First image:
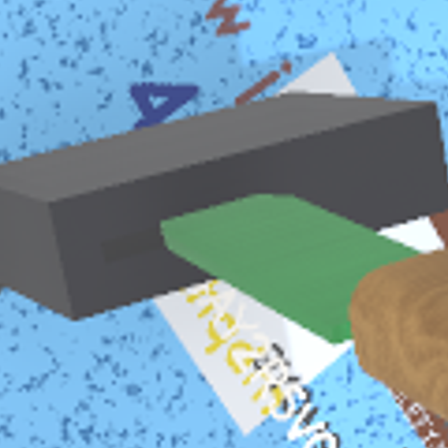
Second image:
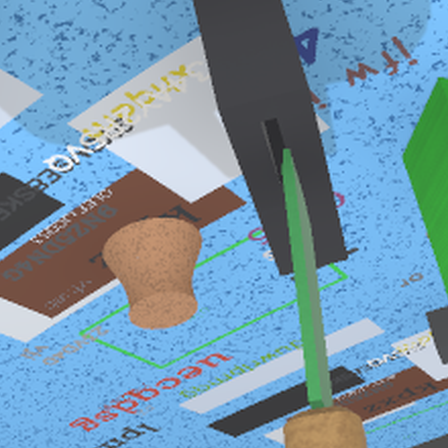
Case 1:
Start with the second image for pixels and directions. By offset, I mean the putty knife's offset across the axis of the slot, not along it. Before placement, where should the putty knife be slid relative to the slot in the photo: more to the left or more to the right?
It should be slid more to the left.
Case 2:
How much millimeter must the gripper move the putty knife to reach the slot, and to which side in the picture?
2 mm to the left
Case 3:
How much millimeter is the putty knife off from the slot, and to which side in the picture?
2 mm to the right
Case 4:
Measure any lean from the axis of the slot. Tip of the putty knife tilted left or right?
Right
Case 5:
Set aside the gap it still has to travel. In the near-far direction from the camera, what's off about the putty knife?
It's too far from the camera.
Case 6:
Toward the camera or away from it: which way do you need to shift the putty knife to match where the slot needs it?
Toward
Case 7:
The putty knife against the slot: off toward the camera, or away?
away
